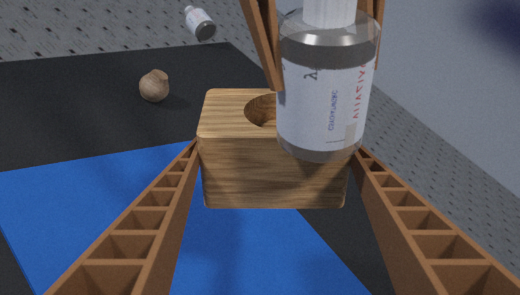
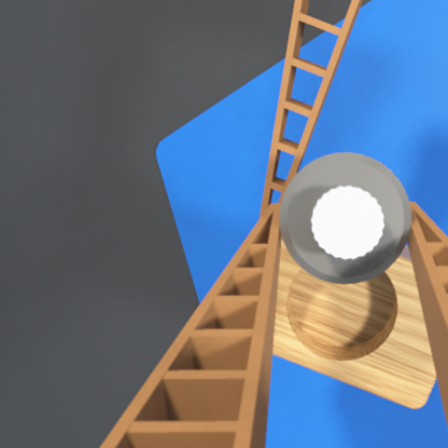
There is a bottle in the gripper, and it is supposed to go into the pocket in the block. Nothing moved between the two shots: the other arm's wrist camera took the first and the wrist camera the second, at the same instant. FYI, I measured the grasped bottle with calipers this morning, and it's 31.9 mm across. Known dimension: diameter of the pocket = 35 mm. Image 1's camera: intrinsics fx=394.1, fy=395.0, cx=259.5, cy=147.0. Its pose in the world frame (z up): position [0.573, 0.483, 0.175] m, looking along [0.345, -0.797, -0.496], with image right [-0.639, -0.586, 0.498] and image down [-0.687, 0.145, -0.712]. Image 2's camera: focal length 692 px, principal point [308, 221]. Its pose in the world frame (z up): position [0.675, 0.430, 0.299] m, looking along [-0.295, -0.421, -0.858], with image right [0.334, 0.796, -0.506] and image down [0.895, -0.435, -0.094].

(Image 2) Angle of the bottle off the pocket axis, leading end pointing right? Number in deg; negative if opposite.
-2.2
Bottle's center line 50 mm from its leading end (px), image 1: [329, 6]
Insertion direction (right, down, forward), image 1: [0.00, 0.83, 0.56]
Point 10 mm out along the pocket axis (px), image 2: [341, 314]
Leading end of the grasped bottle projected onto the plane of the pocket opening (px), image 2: [339, 208]
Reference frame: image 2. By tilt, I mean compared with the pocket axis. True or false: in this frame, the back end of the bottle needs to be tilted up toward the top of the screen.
False
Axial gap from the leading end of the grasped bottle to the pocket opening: 3.1 mm
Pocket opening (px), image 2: [341, 306]
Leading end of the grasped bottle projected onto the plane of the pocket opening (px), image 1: [317, 146]
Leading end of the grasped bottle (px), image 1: [318, 139]
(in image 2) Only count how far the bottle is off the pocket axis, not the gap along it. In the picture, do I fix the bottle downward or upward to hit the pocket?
Fix it downward in the picture.
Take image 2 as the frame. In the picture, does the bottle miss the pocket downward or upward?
It misses upward in the picture.
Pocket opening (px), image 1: [282, 110]
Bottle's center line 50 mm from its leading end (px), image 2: [346, 220]
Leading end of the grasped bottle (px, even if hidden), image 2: [339, 209]
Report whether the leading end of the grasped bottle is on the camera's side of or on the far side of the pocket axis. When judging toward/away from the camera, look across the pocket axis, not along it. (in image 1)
Camera's side
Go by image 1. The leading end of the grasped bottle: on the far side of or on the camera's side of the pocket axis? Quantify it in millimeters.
Camera's side, 26.9 mm
